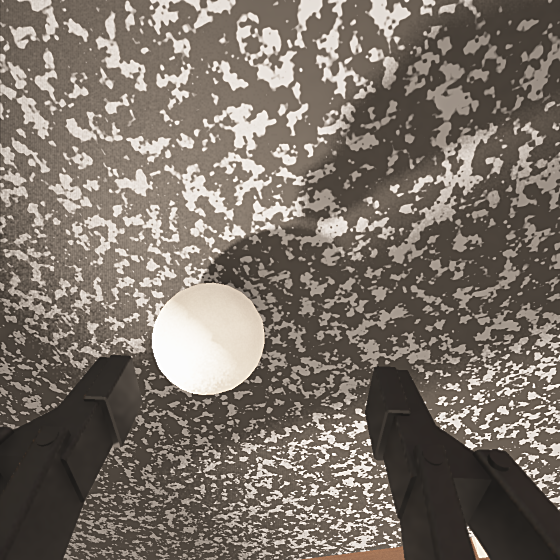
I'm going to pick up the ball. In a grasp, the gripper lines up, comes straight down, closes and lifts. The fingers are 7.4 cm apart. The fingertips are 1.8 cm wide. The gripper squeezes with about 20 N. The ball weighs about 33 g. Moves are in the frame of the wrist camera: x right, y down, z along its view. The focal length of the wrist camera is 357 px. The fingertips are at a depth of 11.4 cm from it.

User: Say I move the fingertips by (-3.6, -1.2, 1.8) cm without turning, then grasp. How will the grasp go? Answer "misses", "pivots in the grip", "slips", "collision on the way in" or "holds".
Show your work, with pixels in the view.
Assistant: Open fingertips: (62, 333) and (260, 341)
Their height above the table: 4.2 cm
Way in: clear.
The fingers overlap it by 0.5 cm from their tips.
They meet a corner or a slope.
That's too steep for friction to hold.
Answer: slips

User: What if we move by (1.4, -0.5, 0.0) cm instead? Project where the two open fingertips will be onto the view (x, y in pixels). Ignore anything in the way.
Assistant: (179, 364) and (411, 374)

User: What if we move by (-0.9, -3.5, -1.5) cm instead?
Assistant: (85, 268) and (350, 278)
